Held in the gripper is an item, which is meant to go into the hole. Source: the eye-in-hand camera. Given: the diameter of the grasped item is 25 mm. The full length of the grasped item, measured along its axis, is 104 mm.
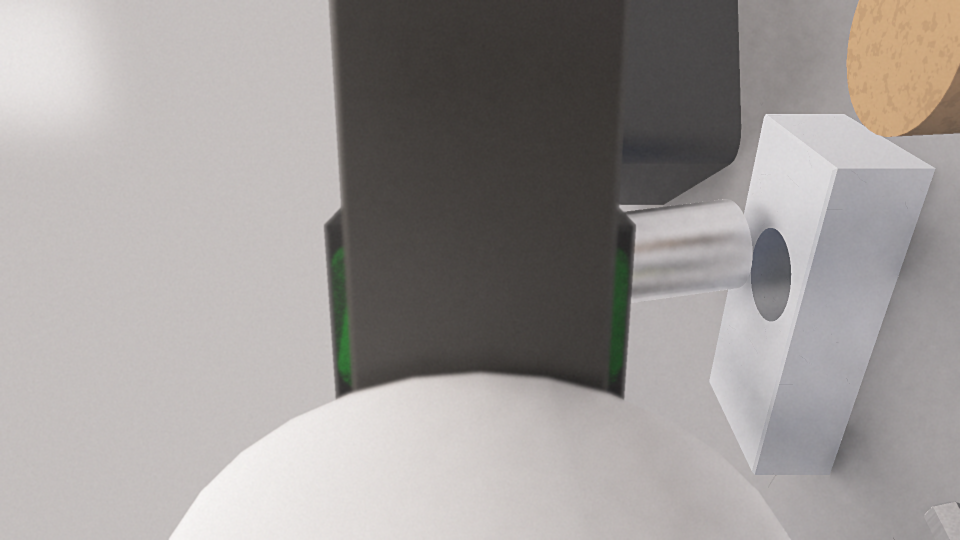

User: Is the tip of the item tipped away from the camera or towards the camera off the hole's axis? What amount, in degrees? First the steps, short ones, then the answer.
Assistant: Tip at (729, 243)
20 mm back along its center line: (659, 252)
If it were straight, that would be at (657, 243)
The difference has a component of 1.9 px towards the camera
At about 0.96 px/mm, that's 1.9 / 0.96 = 2.0 mm
Its tail end leans asin(2.0 / 20) = 6° that way, so its tip points away from the camera
=> Away, 6°
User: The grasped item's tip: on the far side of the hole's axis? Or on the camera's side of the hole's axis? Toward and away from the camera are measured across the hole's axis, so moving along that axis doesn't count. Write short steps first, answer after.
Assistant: Tip at (729, 243), hole at (769, 274)
Gap along the axis ≈ 10.0 mm
Pushed straight in, it lands at (765, 243)
Its miss has a component of 4.3 px away from the camera
Scale that way ≈ 1.55 px/mm
Offset = 4.3 / 1.55 = 2.8 mm
=> Far side
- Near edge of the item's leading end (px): (751, 242)
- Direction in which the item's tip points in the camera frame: [0.99, -0.13, 0.10]
